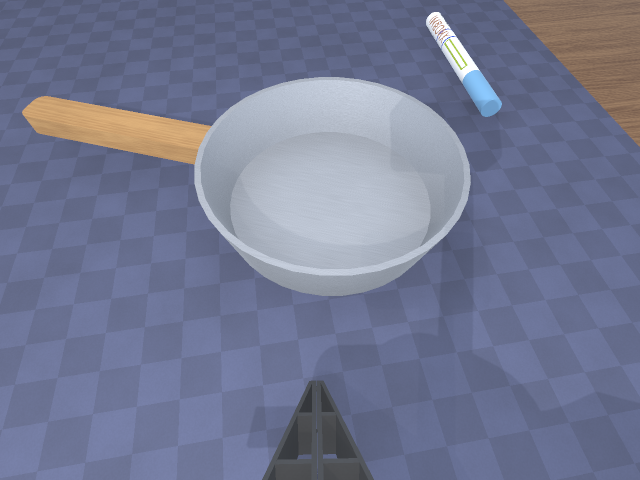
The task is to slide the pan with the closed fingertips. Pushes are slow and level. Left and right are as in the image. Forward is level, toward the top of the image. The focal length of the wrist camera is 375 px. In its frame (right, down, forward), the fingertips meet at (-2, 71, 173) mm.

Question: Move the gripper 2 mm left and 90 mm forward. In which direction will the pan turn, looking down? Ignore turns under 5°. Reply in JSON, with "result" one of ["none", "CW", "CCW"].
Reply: {"result": "none"}

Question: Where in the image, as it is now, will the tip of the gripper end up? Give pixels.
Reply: (313, 234)

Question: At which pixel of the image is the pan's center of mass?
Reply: (316, 185)
